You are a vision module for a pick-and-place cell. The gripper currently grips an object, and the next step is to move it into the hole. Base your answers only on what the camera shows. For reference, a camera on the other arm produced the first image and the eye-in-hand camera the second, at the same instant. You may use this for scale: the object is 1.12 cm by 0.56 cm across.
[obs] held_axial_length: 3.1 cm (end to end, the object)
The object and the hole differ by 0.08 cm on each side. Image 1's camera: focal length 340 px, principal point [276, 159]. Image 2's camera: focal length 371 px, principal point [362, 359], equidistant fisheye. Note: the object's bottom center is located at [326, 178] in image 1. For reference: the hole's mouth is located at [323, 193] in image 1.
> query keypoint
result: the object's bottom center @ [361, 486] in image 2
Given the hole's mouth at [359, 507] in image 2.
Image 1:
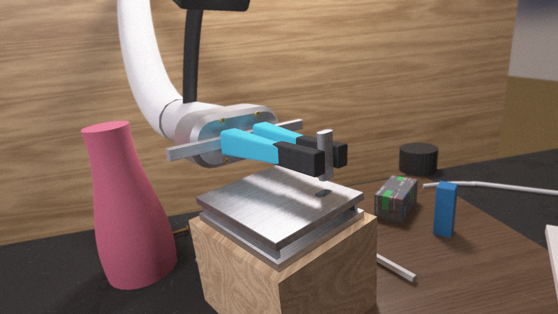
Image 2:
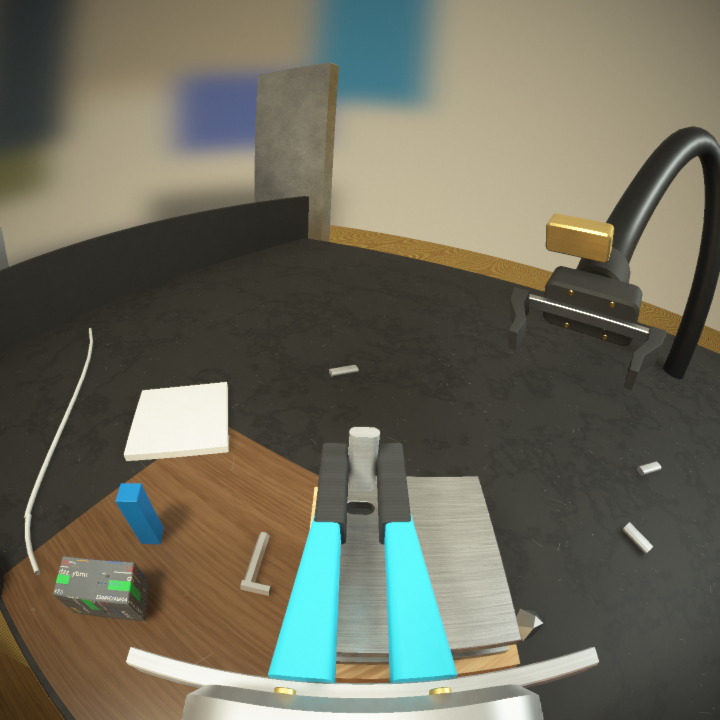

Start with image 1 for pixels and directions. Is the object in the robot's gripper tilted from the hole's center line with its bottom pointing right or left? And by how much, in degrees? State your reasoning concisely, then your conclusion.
Bottom at [326, 178]
30 mm back along its center line: [324, 132]
If it were straight, that would be at [323, 132]
The difference has a component of 0.8 px right
At about 1.66 px/mm, that's 0.8 / 1.66 = 0.5 mm
Its back end leans asin(0.5 / 30) = 1° that way, so its bottom points left
Final answer: 1 degree left

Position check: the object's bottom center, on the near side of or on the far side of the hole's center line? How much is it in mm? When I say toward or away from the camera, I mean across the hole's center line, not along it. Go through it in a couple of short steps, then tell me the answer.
Image 1: bottom at [326, 178], hole at [323, 193]
Image 2: bottom at [361, 486], hole at [359, 507]
Let g be the gap along the axis, d the offset away from image 1's camera, and s the offset to the right in image 1
s ≈ 2.2 mm
In image 1 it looks 9.2 mm out along the axis: 0.9 g + 0.44 d = 9.2
In image 2 it looks 9.2 mm out along the axis: 0.6 g - 0.58 d + 0.55 s = 9.2
Solving: g = 11.3 mm, d = -2.1 mm
Final answer: 2.1 mm to the near side

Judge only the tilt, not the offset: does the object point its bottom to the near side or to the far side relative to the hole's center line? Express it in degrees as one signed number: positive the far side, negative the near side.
-1
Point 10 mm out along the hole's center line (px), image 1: [322, 178]
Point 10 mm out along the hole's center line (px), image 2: [361, 493]
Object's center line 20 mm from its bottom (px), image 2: [363, 452]
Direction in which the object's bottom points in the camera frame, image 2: [-0.04, 0.86, 0.50]
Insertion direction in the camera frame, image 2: [-0.06, 0.86, 0.50]
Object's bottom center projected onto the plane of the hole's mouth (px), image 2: [359, 502]
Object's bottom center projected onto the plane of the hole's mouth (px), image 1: [326, 194]

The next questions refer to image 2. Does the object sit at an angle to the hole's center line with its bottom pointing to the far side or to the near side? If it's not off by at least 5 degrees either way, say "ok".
ok
